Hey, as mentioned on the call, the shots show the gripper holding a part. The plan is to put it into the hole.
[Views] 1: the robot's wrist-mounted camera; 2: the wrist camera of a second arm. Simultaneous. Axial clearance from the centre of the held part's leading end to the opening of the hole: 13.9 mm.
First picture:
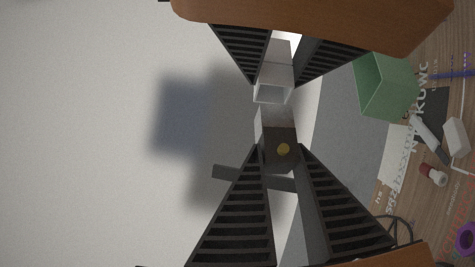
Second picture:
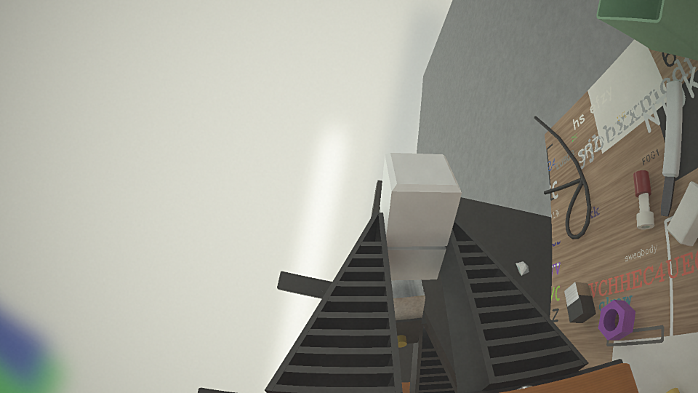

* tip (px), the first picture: [272, 112]
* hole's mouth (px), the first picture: [272, 94]
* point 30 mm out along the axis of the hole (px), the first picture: [273, 136]
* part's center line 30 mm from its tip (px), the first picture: [276, 156]
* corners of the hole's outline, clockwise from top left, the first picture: [260, 84], [291, 88], [283, 104], [255, 101]
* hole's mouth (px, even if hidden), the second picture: [405, 258]
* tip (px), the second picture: [399, 281]
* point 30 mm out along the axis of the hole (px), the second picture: [397, 300]
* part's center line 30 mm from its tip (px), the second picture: [397, 318]
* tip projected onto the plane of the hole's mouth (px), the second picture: [403, 260]
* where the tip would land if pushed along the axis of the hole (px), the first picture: [271, 94]
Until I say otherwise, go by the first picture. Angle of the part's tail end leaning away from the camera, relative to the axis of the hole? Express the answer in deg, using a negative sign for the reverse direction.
-1
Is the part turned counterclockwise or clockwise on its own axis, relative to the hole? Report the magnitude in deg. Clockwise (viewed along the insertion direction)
clockwise, 2 degrees
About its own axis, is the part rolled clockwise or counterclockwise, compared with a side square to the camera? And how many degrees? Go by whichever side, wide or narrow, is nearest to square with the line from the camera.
clockwise, 17 degrees
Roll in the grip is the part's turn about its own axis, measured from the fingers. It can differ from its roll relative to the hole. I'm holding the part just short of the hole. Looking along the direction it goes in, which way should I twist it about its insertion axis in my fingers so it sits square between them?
Counterclockwise
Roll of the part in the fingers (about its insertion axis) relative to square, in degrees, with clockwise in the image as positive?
5°
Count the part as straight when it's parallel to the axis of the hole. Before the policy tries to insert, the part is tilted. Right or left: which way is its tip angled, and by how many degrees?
Left, 5 degrees
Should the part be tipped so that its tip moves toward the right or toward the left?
Its tip should move toward the right.
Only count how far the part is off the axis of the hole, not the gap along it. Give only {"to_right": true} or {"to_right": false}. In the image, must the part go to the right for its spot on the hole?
{"to_right": true}
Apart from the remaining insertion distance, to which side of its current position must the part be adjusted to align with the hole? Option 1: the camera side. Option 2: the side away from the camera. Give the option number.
2
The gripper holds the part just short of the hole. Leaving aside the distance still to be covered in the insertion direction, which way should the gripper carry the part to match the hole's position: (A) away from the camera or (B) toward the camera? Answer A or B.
A
